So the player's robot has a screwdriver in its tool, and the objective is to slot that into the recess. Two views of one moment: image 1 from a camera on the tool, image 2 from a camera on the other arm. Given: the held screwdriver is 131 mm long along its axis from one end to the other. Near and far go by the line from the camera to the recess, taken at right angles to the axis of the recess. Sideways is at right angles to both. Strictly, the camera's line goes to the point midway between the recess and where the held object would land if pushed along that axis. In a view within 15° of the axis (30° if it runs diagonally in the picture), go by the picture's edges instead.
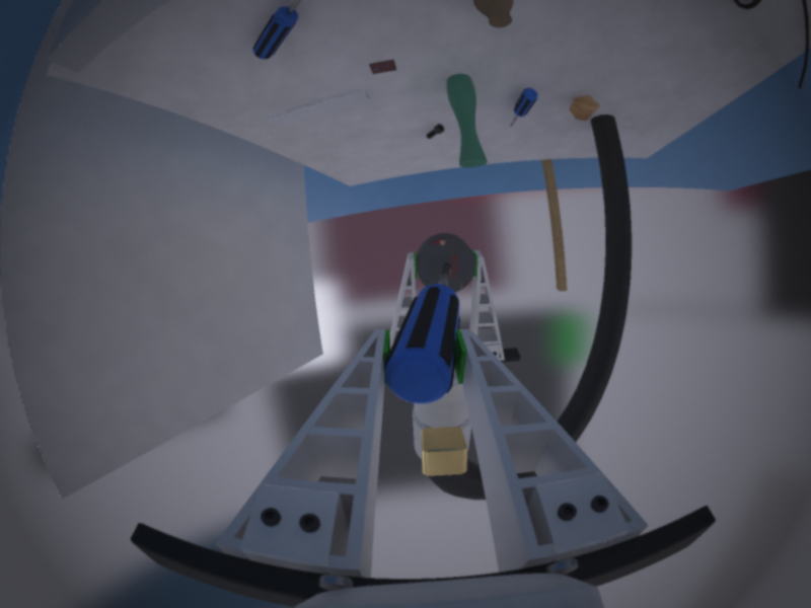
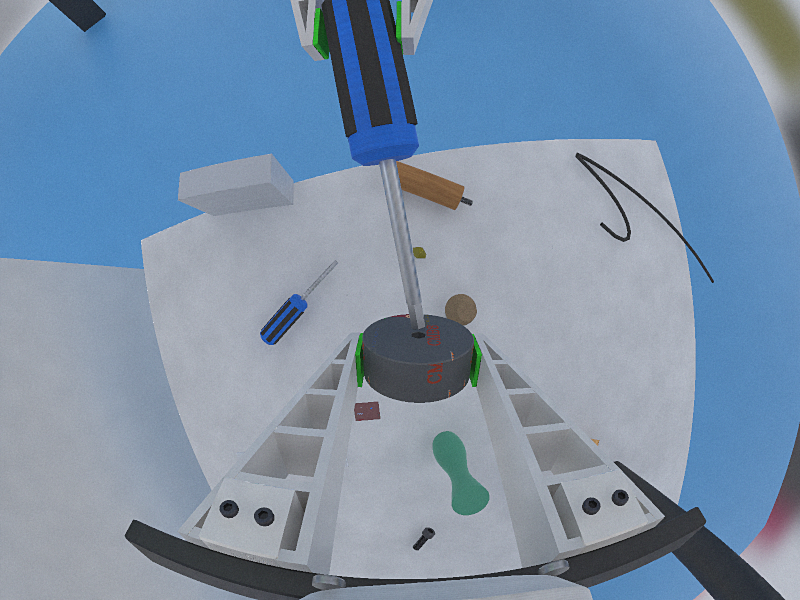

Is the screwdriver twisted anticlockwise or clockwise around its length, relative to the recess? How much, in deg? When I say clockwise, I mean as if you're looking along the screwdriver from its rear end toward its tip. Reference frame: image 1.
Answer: Can't tell exactly from this view: somewhere between 5° clockwise and 23° anticlockwise. I'd look again from closer, or from another side.

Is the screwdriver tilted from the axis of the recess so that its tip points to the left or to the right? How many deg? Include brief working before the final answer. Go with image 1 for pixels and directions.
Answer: Tip at (447, 267)
50 mm back along its center line: (440, 294)
If it were straight, that would be at (458, 295)
The difference has a component of 16.1 px to the left
At about 1.8 px/mm, that's 16.1 / 1.8 = 8.9 mm
Its rear end leans asin(8.9 / 50) = 10° that way, so its tip points to the right
=> Right, 10°

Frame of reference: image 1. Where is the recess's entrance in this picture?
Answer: (446, 267)

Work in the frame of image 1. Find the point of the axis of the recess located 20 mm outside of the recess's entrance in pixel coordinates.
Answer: (450, 276)

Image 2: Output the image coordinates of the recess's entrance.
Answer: (418, 334)

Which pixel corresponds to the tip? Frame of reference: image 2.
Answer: (418, 327)

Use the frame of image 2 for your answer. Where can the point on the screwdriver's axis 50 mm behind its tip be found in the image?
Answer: (393, 192)

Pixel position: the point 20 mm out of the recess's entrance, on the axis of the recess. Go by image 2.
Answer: (420, 284)

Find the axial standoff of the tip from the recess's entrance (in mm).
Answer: 3.0 mm

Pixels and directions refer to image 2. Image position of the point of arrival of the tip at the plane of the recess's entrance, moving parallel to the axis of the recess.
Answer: (418, 334)

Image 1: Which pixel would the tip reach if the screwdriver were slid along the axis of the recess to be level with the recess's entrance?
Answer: (446, 266)

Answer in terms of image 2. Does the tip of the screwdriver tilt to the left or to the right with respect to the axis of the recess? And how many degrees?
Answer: Right, 11°

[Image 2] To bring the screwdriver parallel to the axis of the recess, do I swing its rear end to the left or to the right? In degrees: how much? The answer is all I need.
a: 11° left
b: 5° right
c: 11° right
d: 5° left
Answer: c
